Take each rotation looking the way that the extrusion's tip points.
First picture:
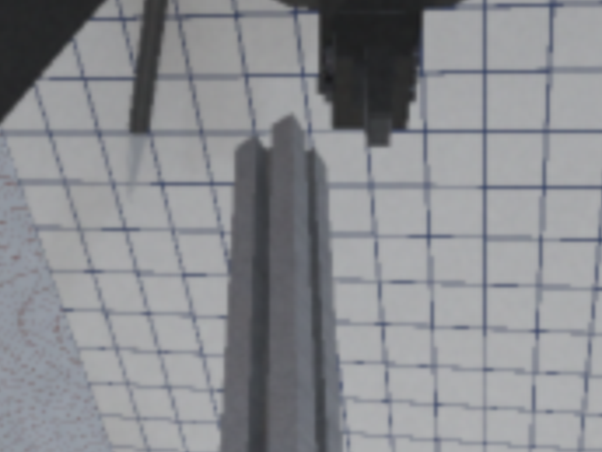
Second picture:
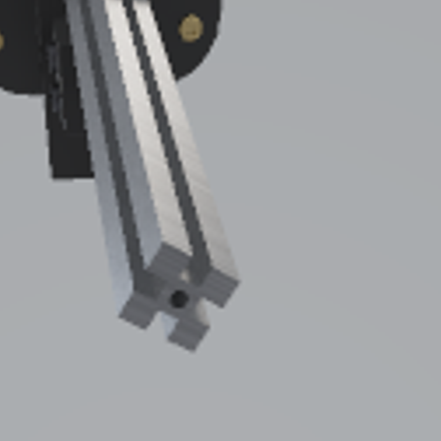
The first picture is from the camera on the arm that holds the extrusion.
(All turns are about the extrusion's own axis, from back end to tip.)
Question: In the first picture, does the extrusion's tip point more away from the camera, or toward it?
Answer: Away
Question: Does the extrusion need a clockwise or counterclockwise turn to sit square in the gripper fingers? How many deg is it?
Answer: Clockwise, 31.9 degrees
